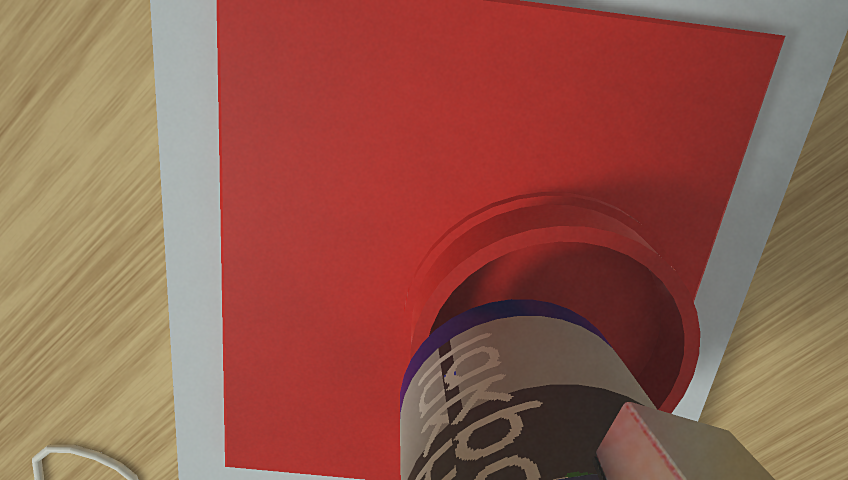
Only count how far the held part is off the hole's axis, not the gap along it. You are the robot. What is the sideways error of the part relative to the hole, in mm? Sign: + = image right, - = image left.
-11 mm

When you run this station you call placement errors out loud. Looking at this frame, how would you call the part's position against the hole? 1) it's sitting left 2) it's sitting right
1

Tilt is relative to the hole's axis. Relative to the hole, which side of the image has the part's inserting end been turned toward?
Left

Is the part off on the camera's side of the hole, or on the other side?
the other side
